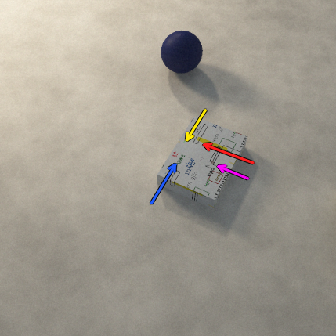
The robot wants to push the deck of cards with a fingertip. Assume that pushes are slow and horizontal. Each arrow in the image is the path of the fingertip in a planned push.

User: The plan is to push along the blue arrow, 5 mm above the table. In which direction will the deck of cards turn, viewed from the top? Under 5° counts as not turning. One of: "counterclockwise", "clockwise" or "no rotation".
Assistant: clockwise
